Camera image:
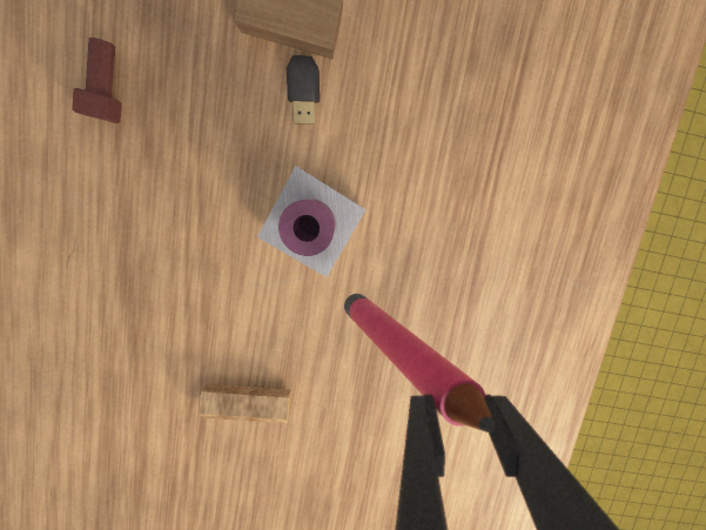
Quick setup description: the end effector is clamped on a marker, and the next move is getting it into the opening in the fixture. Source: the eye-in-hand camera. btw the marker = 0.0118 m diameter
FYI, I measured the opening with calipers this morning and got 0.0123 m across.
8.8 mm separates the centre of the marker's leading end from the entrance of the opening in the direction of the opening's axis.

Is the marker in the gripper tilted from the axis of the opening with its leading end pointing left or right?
left
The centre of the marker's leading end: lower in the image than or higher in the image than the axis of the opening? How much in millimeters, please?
lower, 35.0 mm
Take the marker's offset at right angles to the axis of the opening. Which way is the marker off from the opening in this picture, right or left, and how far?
Right, 22.0 mm
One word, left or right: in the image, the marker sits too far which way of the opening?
right
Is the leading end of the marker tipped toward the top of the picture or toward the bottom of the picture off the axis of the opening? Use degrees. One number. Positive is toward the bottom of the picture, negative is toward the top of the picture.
1
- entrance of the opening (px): (306, 228)
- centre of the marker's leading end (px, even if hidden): (356, 305)
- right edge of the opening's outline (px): (319, 228)
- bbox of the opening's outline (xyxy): [293, 214, 319, 241]
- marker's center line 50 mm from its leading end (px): (383, 330)
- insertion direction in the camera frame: [-0.09, -0.28, 0.96]
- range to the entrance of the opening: 24.0 cm
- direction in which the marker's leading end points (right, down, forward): [-0.27, -0.25, 0.93]
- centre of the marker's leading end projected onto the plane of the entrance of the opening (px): (355, 301)
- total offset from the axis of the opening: 41.3 mm
